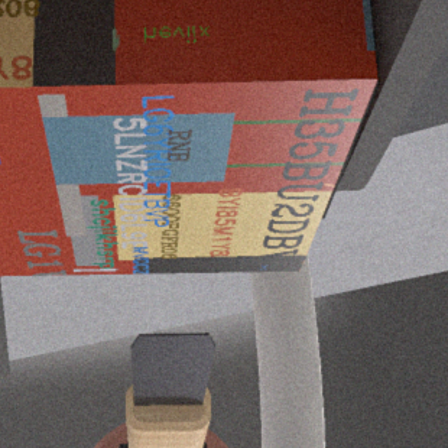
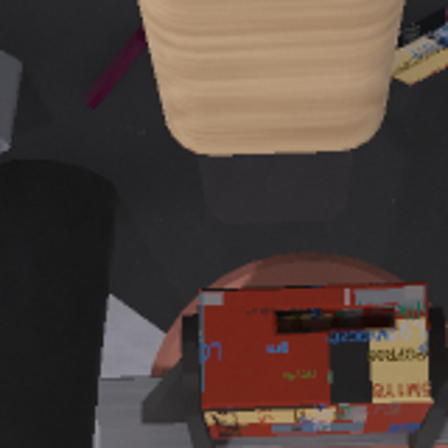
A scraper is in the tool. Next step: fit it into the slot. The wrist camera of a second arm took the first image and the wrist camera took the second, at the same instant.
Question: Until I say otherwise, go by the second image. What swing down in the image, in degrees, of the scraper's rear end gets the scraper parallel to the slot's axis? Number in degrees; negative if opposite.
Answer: 0
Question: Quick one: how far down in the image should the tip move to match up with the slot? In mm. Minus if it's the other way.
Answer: 0.4
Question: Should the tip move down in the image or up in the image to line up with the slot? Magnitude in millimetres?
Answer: 0.4 mm down
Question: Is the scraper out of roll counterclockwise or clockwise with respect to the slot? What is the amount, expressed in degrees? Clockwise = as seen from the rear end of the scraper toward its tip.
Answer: 0 degrees
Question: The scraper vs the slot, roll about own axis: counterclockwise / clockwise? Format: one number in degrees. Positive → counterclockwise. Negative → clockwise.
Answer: 0
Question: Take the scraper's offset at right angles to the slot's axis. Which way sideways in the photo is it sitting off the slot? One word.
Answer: left
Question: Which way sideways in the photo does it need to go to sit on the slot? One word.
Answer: right
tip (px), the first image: (174, 334)
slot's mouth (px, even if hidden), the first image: (115, 174)
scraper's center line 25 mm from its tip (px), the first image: (171, 370)
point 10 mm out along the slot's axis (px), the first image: (118, 208)
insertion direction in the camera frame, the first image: [-0.03, -0.29, -0.96]
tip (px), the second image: (277, 220)
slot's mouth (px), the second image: (335, 318)
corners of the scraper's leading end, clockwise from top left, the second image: (224, 219), (329, 216), (329, 220), (224, 223)
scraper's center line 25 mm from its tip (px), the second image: (276, 170)
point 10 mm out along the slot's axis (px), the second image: (337, 307)
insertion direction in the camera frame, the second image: [0.03, 0.24, 0.97]
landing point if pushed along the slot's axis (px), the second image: (280, 316)
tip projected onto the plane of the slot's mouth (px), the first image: (186, 168)
